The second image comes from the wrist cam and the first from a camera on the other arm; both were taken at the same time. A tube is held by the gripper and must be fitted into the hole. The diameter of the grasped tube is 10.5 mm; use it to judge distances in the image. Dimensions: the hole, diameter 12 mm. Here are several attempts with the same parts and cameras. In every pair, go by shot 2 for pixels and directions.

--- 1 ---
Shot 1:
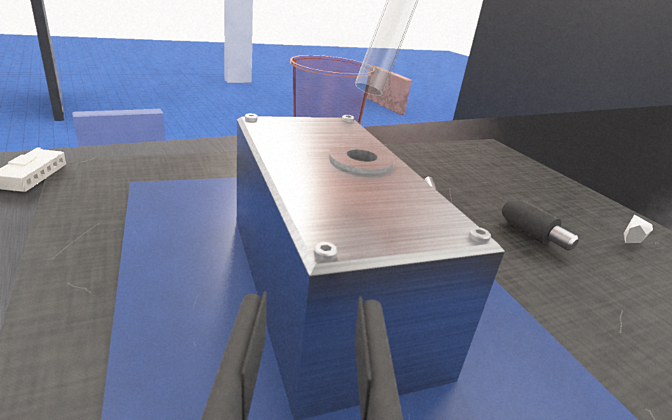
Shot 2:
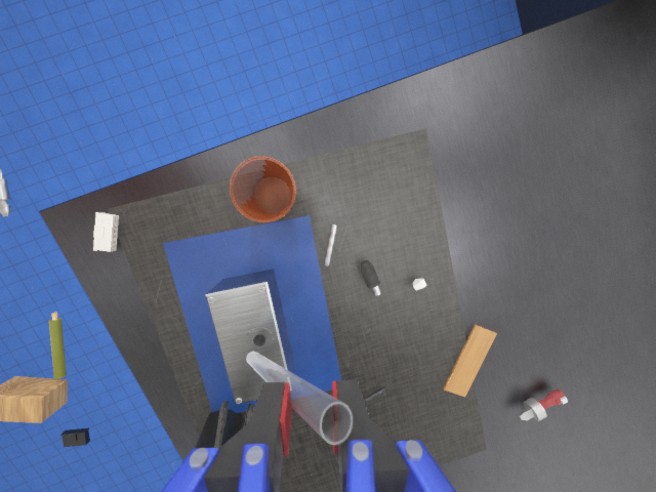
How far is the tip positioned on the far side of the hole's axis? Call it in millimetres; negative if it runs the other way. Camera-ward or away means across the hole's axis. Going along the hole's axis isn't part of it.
2.5
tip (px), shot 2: (252, 357)

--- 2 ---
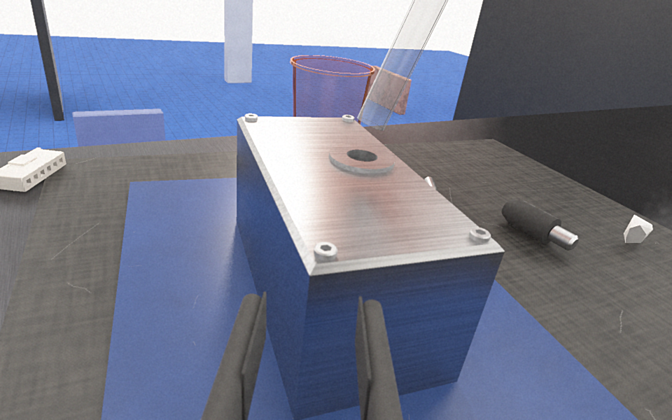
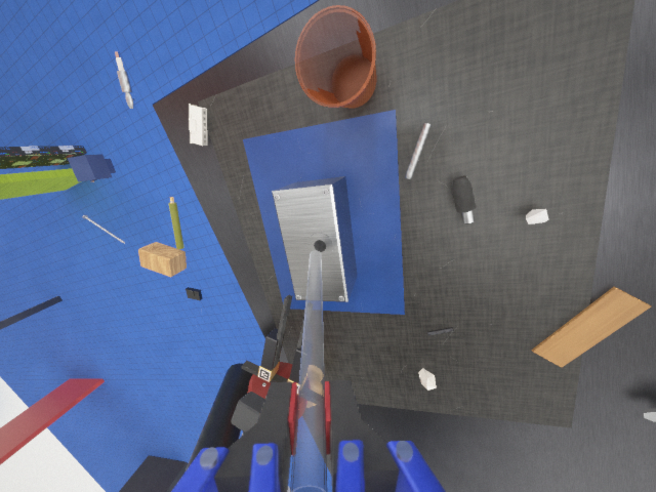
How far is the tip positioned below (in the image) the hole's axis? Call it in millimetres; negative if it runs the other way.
3.6
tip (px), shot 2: (315, 255)

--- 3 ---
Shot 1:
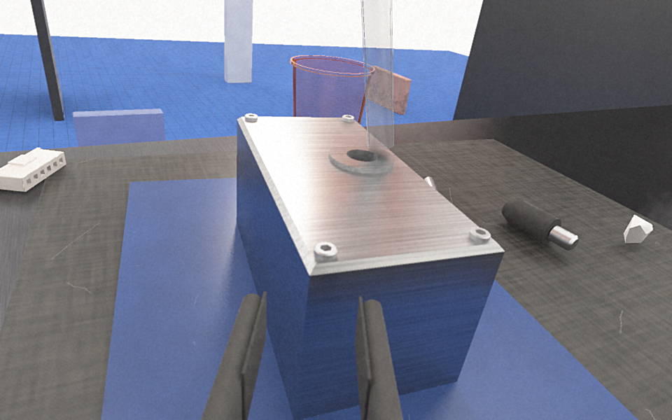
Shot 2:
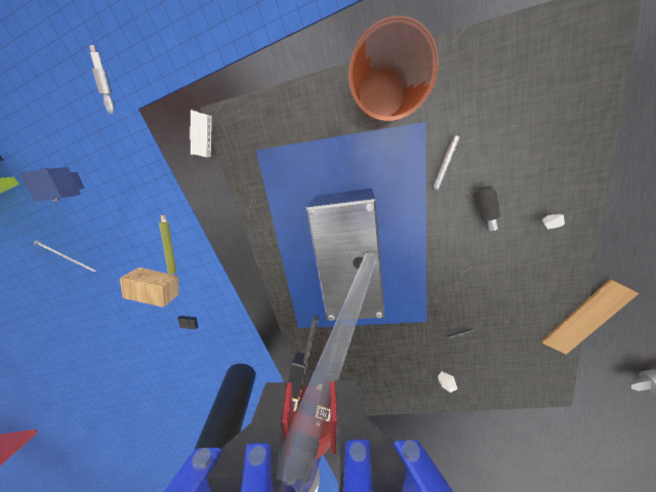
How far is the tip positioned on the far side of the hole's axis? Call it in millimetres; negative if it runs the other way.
-5.1
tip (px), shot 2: (370, 258)
